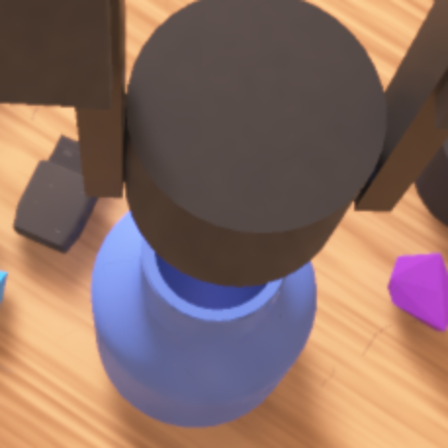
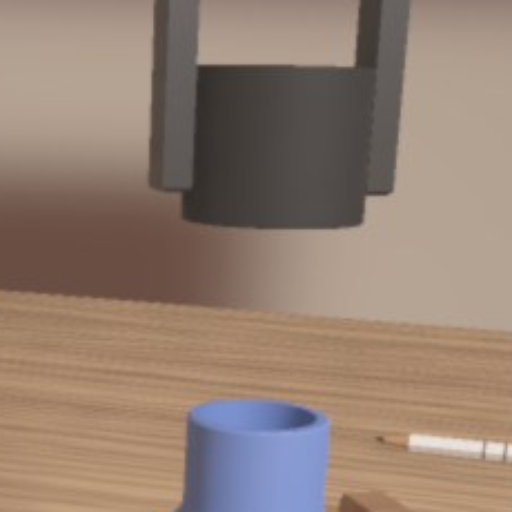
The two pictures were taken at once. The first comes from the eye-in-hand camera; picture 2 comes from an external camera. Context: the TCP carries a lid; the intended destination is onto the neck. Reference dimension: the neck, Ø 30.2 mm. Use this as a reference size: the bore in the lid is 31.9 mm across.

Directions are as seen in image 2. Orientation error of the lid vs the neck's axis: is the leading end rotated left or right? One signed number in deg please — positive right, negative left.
1
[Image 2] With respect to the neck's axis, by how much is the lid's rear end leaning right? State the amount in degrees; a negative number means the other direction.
-1
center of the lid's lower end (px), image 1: [235, 180]
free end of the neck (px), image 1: [216, 249]
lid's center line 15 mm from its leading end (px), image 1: [245, 145]
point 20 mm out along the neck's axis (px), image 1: [224, 218]
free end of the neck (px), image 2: [258, 414]
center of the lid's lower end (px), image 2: [271, 220]
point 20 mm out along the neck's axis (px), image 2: [264, 320]
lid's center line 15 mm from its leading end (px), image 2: [276, 143]
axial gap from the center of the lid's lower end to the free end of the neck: 40.3 mm
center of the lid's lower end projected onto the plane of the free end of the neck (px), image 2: [258, 414]
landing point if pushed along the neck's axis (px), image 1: [216, 250]
